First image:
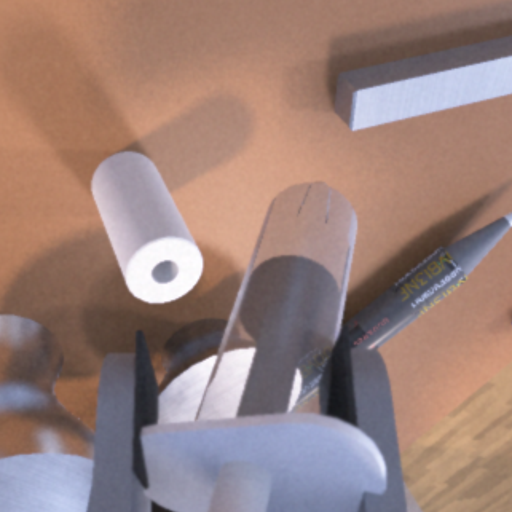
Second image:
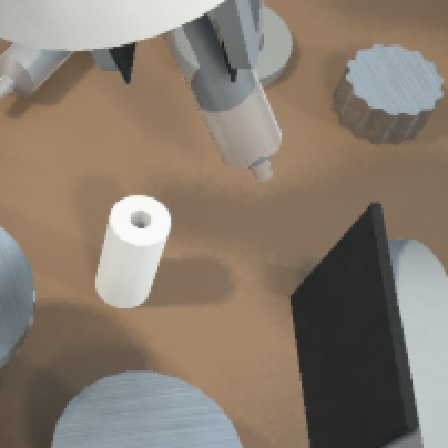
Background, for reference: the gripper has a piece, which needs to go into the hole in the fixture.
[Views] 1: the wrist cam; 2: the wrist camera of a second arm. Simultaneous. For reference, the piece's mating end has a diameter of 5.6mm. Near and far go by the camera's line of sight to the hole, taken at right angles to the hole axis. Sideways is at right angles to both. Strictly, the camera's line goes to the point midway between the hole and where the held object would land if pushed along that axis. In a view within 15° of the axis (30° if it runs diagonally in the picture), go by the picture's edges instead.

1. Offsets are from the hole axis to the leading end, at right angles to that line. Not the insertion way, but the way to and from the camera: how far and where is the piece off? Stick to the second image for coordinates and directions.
20.5 mm too far from the camera
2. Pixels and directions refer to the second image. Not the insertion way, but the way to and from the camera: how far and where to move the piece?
20.5 mm closer to the camera
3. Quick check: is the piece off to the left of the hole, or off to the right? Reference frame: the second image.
It's off to the right.
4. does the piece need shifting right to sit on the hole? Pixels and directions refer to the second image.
no
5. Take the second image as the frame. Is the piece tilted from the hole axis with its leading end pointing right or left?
right
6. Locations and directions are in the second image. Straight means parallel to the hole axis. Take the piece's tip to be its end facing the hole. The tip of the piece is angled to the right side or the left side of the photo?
It is angled to the right side.
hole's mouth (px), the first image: (165, 272)
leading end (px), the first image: (319, 191)
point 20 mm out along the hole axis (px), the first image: (193, 334)
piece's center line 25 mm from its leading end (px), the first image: (299, 268)
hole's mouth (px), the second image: (140, 219)
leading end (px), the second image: (264, 175)
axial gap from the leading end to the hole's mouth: 8.7 mm
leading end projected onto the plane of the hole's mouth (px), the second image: (256, 194)
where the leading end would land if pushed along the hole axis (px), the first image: (300, 168)
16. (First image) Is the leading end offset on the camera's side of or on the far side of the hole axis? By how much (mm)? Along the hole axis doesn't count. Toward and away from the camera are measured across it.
3.3 mm to the camera's side
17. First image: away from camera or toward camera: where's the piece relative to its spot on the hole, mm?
toward camera, 3.3 mm
